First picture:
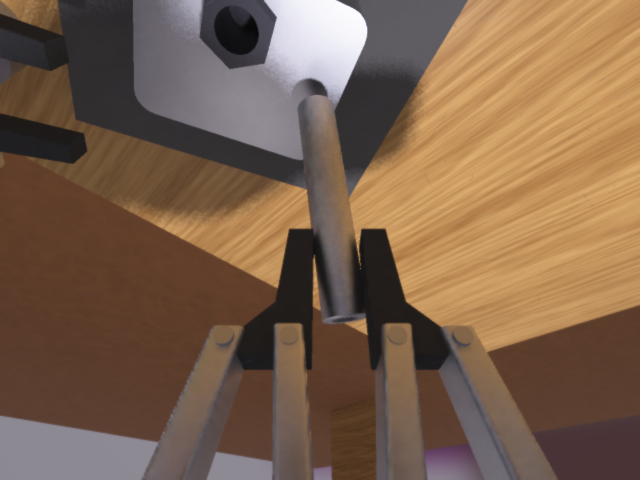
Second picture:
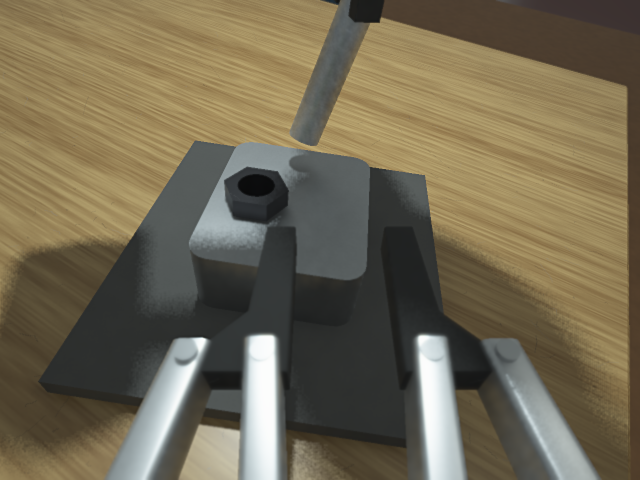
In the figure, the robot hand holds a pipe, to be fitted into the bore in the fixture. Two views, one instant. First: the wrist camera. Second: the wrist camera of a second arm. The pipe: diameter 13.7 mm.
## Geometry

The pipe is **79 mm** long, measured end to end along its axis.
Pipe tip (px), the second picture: (303, 138)
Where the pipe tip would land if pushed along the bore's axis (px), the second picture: (302, 145)
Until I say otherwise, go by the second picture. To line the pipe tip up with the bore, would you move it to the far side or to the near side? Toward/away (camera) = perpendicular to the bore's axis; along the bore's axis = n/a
Near side
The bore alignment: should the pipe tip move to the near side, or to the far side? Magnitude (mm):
31 mm to the near side
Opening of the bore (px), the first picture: (236, 31)
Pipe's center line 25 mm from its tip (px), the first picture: (323, 164)
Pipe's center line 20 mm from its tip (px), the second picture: (321, 95)
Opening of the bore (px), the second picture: (256, 185)
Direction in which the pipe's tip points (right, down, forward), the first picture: [-0.11, -0.92, 0.37]
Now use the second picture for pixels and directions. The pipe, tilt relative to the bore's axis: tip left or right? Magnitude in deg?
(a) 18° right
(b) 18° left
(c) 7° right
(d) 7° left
b
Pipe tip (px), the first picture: (315, 109)
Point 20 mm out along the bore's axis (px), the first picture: (225, 54)
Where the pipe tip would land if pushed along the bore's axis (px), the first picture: (315, 104)
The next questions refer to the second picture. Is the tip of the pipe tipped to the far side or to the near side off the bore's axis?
Near side
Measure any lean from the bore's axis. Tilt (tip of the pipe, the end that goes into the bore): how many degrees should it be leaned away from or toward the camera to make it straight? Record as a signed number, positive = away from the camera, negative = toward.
11°
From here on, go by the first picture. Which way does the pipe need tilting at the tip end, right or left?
Right
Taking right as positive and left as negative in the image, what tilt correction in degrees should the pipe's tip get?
12°
